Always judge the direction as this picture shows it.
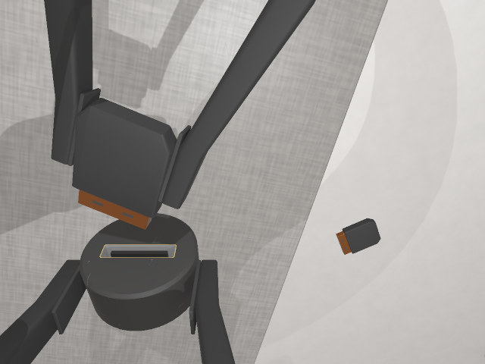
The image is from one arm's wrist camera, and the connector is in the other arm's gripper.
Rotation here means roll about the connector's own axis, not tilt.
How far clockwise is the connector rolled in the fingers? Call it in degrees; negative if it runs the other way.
0.0

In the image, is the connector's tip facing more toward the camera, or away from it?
Away
